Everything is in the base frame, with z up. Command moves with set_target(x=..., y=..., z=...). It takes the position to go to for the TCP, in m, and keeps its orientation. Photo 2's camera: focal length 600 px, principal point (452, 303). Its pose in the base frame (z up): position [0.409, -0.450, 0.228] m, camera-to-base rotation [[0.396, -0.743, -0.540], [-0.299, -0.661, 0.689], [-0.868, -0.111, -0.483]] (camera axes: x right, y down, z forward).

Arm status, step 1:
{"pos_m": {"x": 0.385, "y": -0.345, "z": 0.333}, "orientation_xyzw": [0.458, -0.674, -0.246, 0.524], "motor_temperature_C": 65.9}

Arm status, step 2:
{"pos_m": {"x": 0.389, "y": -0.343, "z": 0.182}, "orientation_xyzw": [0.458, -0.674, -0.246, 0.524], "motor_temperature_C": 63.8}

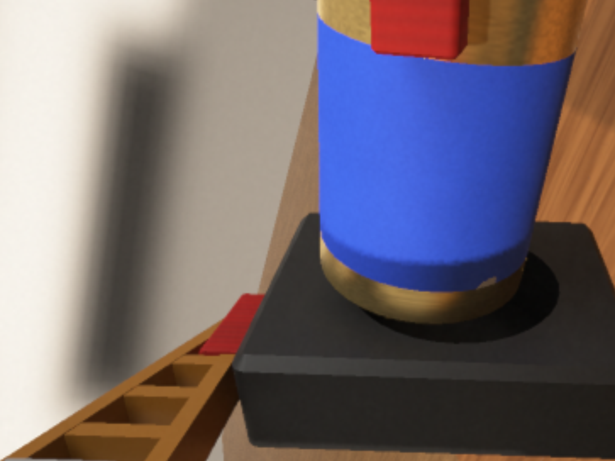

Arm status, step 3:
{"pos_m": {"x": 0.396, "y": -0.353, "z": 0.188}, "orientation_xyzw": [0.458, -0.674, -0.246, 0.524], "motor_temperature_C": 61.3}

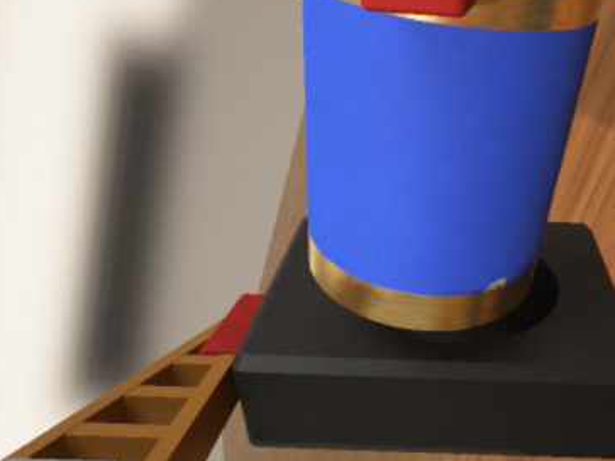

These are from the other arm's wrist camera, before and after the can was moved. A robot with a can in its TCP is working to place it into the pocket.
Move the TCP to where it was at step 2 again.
set_target(x=0.389, y=-0.343, z=0.182)
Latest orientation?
[0.458, -0.674, -0.246, 0.524]
